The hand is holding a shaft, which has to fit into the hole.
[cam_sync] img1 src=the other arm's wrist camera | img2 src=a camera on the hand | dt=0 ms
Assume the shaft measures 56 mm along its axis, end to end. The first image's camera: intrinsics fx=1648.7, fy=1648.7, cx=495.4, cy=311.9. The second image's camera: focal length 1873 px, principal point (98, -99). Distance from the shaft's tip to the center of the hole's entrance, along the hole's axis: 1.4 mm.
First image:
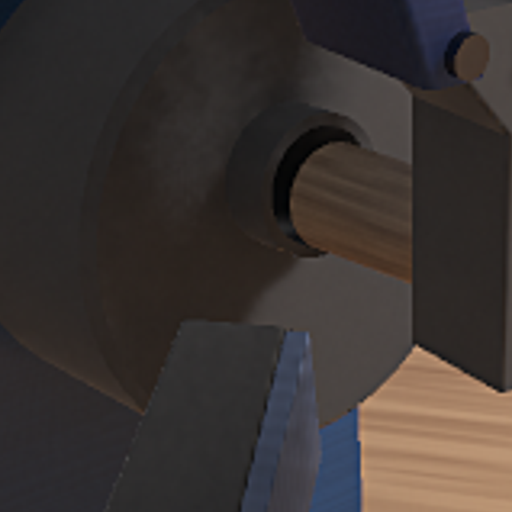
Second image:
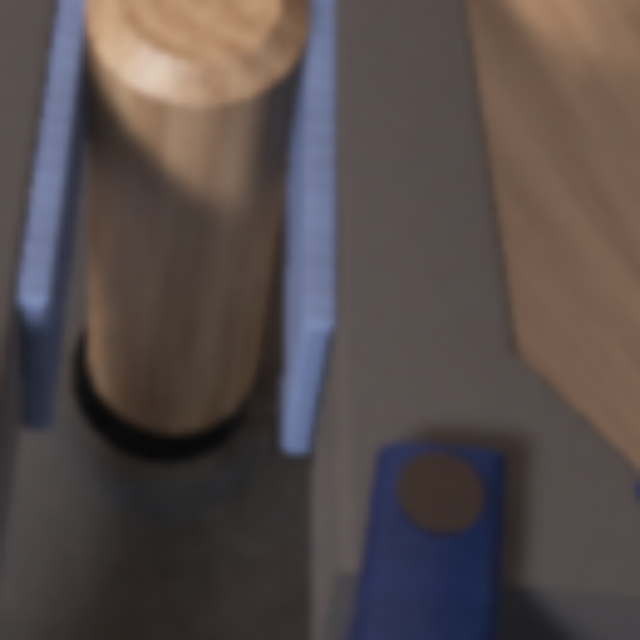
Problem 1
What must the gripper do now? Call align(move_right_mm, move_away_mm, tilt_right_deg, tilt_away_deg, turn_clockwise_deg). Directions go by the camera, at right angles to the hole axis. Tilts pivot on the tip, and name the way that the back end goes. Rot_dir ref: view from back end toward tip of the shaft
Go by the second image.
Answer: align(-0.6, -0.5, 0, 0, 0)
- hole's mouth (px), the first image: (321, 186)
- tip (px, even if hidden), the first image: (324, 192)
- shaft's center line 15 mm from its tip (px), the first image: (397, 218)
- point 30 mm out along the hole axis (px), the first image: (473, 238)
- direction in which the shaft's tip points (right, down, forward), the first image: [-0.70, -0.27, 0.66]
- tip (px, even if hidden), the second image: (172, 361)
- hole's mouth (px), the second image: (164, 373)
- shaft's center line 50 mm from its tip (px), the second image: (195, 42)
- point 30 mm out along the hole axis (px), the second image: (175, 204)
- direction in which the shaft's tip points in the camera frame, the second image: [0.00, 0.63, 0.78]
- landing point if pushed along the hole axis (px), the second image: (171, 368)
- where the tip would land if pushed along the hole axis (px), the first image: (317, 190)
